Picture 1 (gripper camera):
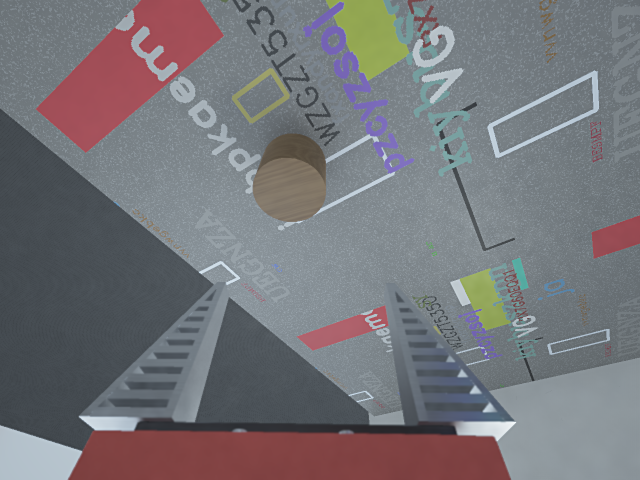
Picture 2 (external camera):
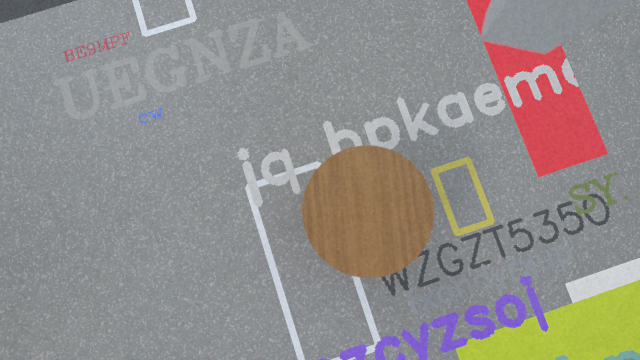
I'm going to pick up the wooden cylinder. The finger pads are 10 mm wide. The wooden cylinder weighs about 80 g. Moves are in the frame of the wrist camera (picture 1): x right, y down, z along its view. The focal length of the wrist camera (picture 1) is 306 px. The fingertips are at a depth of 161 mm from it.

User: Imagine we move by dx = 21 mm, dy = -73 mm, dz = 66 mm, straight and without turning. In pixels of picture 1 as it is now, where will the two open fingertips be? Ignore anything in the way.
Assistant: (282, 176) and (394, 176)

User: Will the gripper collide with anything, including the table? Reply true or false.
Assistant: false
